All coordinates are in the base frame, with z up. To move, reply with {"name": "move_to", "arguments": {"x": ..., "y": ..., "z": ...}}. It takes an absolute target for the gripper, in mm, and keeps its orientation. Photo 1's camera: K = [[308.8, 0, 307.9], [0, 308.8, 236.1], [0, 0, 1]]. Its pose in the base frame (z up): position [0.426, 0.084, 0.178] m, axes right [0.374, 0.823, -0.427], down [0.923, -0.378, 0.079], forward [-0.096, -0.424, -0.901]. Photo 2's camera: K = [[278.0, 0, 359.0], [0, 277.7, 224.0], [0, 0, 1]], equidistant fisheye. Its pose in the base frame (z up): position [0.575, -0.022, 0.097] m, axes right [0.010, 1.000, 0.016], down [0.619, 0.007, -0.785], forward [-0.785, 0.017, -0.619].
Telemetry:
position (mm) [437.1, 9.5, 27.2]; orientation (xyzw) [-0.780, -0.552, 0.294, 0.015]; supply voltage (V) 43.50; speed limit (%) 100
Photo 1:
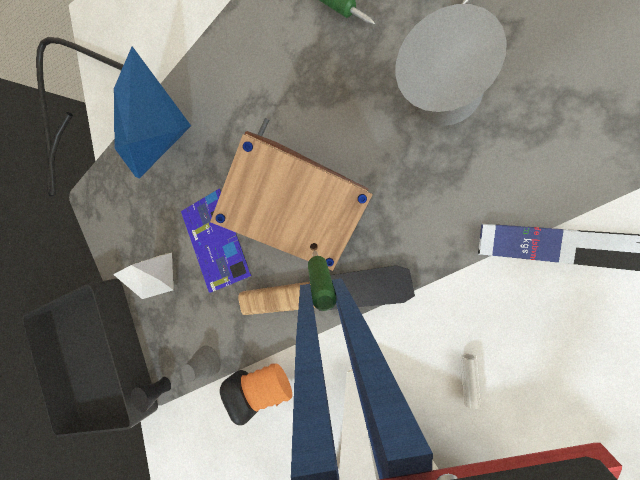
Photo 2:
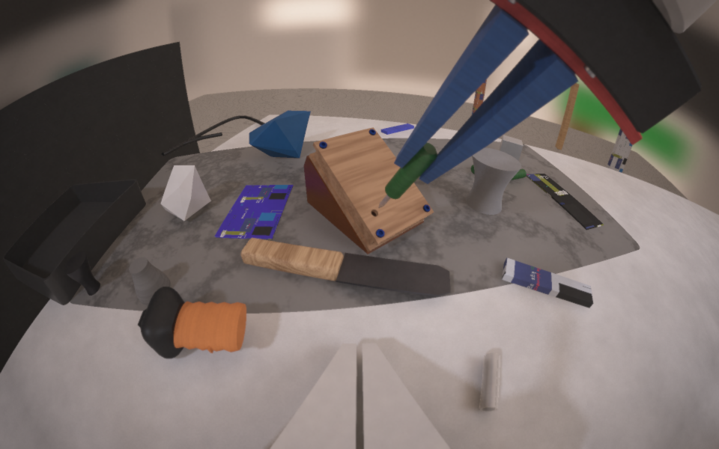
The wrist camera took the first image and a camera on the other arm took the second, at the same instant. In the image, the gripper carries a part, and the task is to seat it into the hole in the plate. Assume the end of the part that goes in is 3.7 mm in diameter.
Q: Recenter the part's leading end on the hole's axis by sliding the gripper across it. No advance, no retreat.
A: {"name": "move_to", "arguments": {"x": 437.3, "y": 9.6, "z": 27.1}}
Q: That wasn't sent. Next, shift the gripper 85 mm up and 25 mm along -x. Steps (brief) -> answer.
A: Now at [437.1, 9.5, 27.2]
Move by [-25.0, 0.0, 85.0]
x: 437.1 - 25.0 = 412.1
y: 9.5 + 0.0 = 9.5
z: 27.2 + 85.0 = 112.2
=> {"name": "move_to", "arguments": {"x": 412.1, "y": 9.5, "z": 112.2}}
